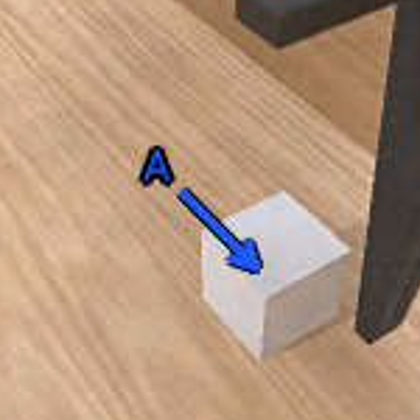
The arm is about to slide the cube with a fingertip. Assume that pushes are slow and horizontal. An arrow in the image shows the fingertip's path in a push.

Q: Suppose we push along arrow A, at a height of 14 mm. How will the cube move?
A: It slides along with almost no turn.
